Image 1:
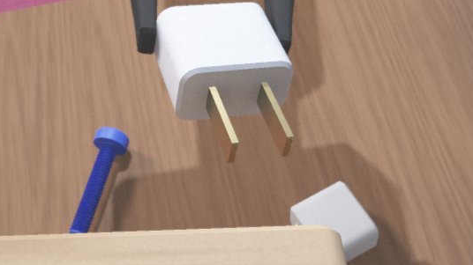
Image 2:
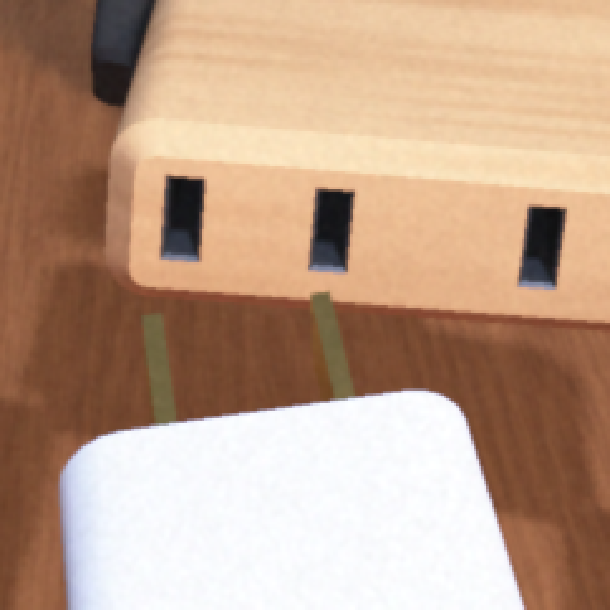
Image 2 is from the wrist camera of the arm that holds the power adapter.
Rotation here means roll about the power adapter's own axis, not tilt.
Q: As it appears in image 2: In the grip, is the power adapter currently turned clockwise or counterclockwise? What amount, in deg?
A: Clockwise, 1°
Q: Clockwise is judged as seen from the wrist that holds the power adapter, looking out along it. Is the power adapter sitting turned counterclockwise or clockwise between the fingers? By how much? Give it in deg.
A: Clockwise, 1°
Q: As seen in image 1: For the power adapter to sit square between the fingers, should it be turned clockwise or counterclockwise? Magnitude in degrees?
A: Clockwise, 1°
